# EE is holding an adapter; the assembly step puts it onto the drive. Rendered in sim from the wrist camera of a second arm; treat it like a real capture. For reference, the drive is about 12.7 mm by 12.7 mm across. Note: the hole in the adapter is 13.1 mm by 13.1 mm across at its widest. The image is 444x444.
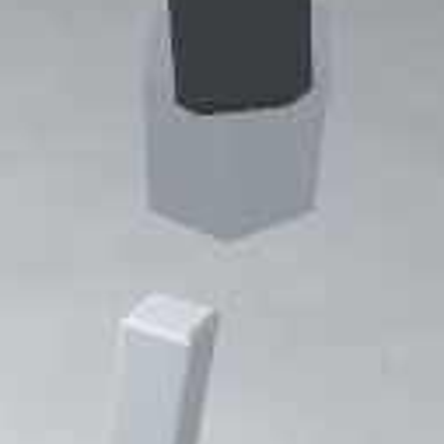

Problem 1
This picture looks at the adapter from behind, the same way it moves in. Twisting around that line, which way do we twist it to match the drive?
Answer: Clockwise.
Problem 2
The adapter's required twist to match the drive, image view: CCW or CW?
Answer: CW
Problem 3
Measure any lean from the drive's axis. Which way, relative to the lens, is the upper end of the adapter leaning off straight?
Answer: Toward the lens
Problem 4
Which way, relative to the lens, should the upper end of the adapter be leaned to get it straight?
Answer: Away from the lens
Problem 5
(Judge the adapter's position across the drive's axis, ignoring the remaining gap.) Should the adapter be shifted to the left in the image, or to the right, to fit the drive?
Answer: It should be shifted to the left.
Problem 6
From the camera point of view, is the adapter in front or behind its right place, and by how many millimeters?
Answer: In front, 2 mm
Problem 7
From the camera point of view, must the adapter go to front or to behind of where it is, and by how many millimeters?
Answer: To behind, 2 mm
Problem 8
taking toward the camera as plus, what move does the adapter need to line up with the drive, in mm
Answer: -2 mm
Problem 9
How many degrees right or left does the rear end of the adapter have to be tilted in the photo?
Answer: 6° right.
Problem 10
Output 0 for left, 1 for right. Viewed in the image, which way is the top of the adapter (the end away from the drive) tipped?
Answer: 0
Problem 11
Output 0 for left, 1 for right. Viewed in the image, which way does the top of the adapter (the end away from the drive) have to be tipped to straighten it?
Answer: 1
